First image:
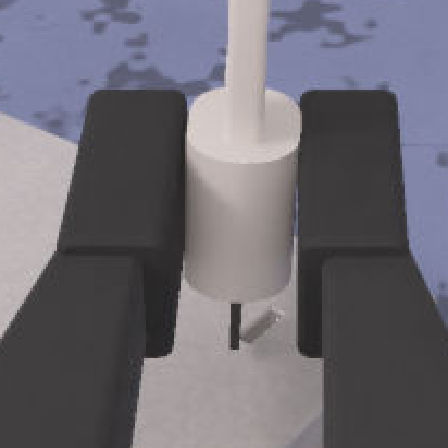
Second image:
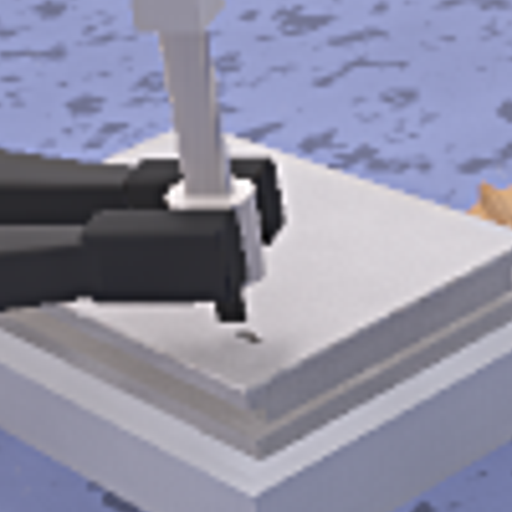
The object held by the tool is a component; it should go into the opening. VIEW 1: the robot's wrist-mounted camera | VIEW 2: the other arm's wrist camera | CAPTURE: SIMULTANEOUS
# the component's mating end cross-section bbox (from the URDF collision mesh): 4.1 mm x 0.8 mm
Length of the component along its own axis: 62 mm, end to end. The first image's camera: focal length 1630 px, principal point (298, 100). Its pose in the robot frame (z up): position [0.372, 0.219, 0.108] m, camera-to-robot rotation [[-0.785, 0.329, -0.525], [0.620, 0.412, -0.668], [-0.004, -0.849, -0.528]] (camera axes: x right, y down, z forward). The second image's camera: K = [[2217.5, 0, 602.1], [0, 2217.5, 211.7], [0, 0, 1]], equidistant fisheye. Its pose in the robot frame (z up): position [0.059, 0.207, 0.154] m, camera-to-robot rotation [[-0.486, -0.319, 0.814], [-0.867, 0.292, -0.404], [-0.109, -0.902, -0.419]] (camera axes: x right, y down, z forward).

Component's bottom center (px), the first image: (235, 334)
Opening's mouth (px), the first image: (260, 324)
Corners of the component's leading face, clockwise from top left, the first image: (231, 318), (241, 319), (238, 350), (228, 350)
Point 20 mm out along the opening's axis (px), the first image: (256, 115)
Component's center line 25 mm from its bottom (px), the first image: (247, 53)
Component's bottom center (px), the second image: (232, 320)
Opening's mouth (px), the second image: (249, 335)
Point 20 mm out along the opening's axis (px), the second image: (221, 198)
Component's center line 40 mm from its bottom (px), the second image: (184, 45)
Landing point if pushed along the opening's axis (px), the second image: (234, 329)
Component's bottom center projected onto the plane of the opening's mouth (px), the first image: (235, 346)
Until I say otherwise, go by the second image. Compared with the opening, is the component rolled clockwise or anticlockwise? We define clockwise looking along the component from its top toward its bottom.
Anticlockwise
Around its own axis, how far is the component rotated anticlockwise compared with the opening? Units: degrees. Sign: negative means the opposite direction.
34
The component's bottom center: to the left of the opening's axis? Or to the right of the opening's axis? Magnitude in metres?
Left, 0.0017 m
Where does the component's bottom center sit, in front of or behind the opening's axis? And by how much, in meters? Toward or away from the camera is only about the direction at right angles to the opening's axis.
Behind, 0.0028 m
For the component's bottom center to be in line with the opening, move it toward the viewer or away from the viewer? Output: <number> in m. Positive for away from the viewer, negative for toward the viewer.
-0.0028
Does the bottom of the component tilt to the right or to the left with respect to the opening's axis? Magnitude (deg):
Left, 1 degree
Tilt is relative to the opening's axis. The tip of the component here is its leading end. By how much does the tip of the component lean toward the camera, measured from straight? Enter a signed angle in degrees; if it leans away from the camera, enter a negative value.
-4°
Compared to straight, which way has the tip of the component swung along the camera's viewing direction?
Away from the camera
